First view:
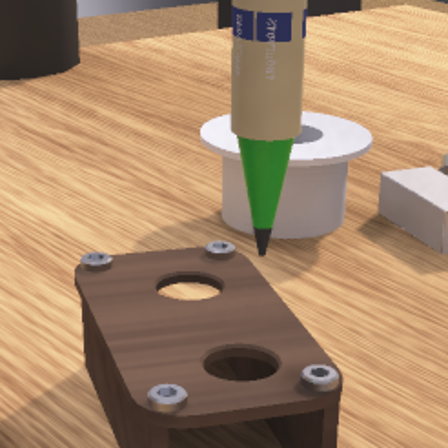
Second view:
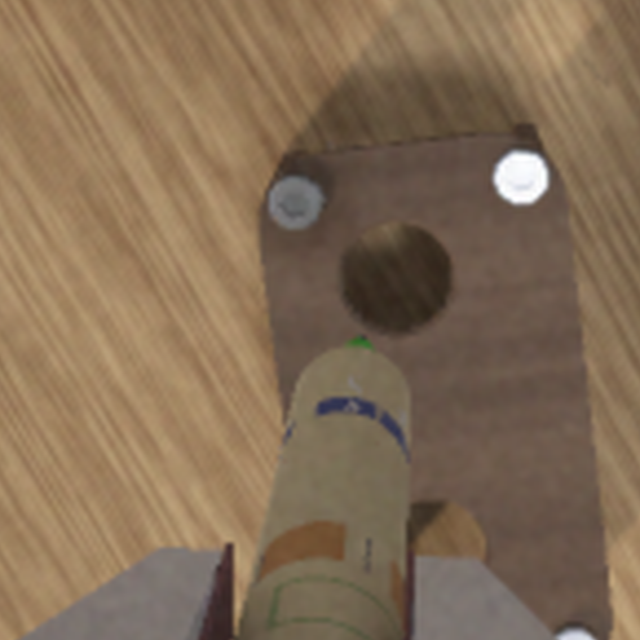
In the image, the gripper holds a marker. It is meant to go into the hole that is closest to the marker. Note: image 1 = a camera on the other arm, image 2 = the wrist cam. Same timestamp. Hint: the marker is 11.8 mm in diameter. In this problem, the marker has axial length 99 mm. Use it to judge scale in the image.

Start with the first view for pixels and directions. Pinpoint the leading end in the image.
(262,255)

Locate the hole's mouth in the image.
(240,361)

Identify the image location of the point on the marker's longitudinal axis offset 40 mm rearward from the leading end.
(269,18)

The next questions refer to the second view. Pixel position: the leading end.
(361,339)

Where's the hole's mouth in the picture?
(397,278)

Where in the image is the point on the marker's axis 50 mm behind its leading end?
(337,510)

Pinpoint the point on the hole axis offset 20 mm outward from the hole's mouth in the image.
(394,323)

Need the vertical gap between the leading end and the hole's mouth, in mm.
20 mm

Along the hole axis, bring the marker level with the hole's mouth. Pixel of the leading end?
(367,292)

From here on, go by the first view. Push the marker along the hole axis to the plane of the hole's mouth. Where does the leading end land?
(258,356)

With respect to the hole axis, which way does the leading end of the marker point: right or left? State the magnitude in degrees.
0°

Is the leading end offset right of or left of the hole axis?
Right

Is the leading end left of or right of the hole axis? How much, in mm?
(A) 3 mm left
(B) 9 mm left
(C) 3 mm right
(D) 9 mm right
C

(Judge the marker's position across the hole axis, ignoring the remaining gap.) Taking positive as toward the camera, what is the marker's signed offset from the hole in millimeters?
-3 mm

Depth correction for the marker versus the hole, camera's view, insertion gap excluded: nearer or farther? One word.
nearer

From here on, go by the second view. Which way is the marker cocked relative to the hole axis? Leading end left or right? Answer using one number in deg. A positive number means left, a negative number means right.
0
